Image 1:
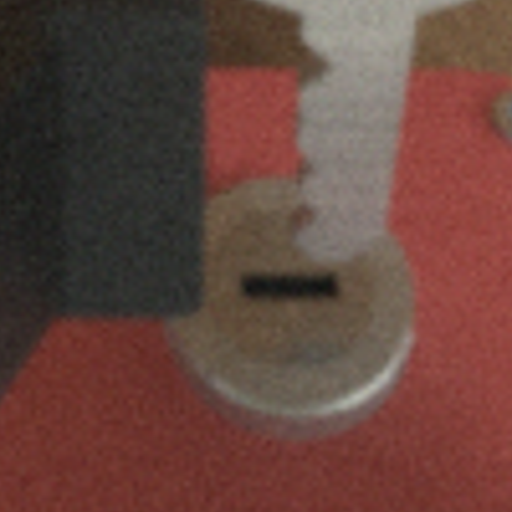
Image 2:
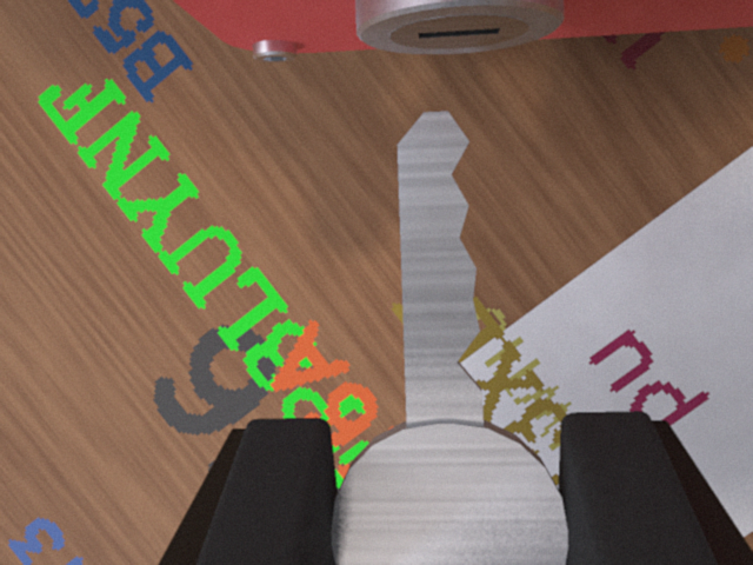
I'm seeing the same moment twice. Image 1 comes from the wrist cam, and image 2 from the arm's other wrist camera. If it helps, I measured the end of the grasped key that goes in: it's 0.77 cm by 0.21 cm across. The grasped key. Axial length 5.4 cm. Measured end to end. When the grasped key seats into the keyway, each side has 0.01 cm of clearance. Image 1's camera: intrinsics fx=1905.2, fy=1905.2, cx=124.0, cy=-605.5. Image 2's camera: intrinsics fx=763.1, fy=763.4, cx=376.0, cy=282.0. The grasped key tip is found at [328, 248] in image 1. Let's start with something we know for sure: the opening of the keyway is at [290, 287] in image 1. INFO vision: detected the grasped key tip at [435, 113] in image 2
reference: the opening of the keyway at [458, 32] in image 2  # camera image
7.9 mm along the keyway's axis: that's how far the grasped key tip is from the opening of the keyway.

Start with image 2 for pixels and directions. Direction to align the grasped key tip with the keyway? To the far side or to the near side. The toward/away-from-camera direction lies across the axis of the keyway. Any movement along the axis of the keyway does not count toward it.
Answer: Far side
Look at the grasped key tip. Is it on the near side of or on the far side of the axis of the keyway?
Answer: Near side
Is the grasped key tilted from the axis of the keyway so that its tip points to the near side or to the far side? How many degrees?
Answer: 0°
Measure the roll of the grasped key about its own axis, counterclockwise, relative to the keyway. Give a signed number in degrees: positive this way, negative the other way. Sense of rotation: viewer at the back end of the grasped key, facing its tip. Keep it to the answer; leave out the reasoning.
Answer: 0
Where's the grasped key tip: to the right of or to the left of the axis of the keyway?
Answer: Left
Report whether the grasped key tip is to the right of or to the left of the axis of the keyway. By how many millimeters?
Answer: 2.5 mm left
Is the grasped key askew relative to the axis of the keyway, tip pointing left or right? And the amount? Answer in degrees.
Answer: 0°
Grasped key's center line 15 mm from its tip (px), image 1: [342, 134]
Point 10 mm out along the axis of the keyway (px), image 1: [296, 217]
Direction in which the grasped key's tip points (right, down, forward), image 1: [-0.01, 0.82, 0.58]
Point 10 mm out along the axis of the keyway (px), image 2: [462, 135]
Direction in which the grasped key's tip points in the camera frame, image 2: [-0.04, -1.00, -0.09]
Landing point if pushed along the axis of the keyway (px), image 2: [433, 31]
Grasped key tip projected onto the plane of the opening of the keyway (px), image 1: [322, 303]
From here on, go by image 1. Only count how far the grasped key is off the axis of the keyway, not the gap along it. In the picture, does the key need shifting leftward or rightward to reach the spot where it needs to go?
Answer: It needs shifting leftward.
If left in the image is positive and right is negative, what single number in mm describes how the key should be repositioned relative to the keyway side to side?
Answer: +2.7 mm
